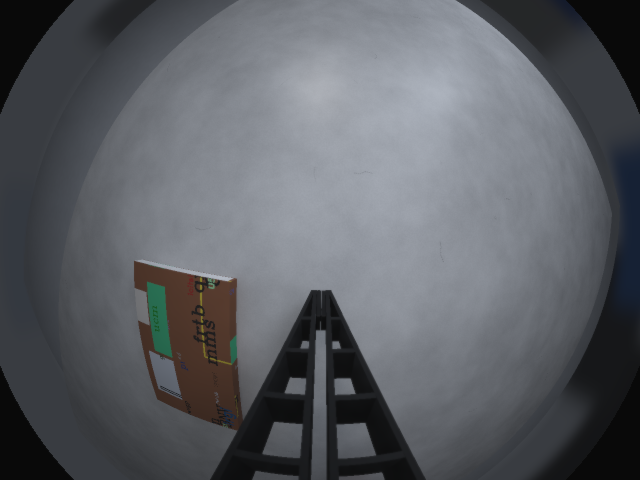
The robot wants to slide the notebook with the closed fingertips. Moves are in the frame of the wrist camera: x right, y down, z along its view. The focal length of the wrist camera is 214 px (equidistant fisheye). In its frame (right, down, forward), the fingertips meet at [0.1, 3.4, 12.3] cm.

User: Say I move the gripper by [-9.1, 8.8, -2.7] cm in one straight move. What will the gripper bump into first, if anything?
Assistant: Nothing

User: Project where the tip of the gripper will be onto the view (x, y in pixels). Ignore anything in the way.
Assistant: [191, 412]

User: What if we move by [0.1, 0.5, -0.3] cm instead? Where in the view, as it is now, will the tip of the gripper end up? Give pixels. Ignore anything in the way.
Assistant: [323, 306]
